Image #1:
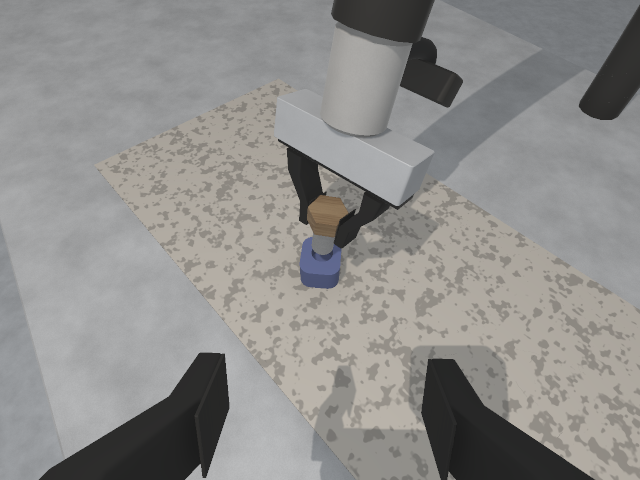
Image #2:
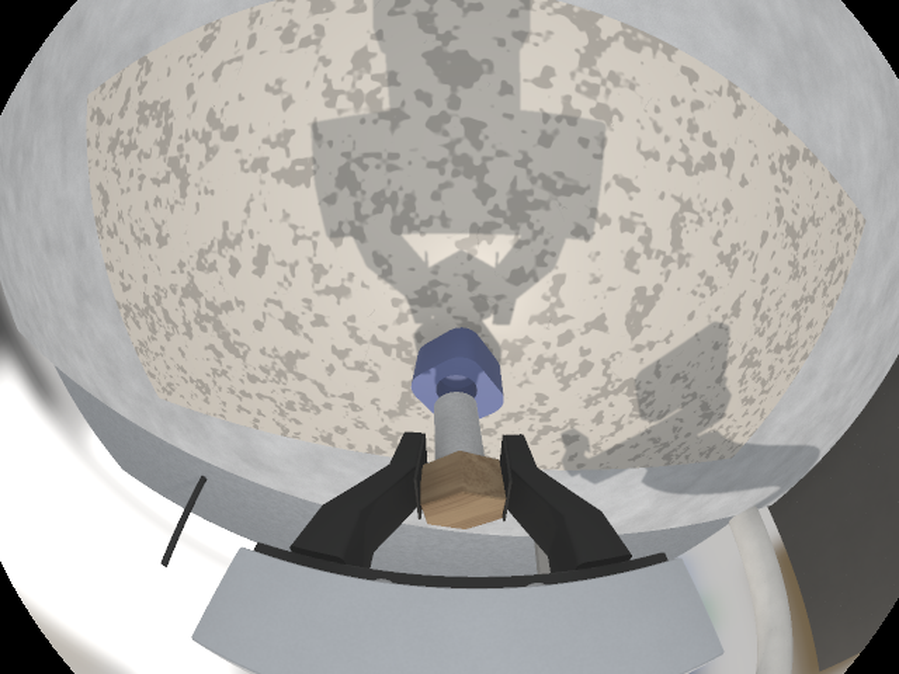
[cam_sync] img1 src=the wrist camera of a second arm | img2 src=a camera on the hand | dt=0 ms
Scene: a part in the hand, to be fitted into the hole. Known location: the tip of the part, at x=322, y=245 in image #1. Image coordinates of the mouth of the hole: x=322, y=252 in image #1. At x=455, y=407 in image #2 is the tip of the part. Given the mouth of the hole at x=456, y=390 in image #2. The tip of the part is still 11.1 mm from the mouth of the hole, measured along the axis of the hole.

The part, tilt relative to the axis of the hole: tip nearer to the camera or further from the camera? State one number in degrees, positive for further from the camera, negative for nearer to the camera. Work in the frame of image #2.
0.3

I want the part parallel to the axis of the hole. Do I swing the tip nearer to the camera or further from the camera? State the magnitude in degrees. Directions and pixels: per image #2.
Nearer, 0.3°

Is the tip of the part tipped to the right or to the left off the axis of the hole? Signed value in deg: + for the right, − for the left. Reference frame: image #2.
-5.2

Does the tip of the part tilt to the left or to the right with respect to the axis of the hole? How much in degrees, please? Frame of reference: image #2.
Left, 5.2°

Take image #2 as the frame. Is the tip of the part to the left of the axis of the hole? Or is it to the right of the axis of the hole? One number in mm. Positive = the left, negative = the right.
0

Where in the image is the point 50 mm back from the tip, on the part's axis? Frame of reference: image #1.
x=328, y=211

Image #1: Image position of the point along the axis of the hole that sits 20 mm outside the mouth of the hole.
x=322, y=239

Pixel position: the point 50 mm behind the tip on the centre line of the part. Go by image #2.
x=463, y=507

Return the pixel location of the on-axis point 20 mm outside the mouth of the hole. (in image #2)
x=455, y=422

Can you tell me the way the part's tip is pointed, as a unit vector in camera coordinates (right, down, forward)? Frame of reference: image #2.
[-0.07, -0.56, 0.83]

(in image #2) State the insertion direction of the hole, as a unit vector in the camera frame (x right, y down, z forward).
[0.03, -0.56, 0.83]

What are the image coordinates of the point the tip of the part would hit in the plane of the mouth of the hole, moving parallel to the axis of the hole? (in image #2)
x=456, y=390

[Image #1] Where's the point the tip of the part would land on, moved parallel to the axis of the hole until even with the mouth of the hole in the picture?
x=322, y=252

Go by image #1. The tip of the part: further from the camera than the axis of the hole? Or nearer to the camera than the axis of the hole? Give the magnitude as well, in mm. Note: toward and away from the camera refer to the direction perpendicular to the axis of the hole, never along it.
0 mm

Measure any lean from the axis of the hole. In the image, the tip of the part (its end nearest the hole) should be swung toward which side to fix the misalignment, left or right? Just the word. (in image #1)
right

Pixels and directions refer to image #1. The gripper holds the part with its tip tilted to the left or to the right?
The tip is tilted to the left.
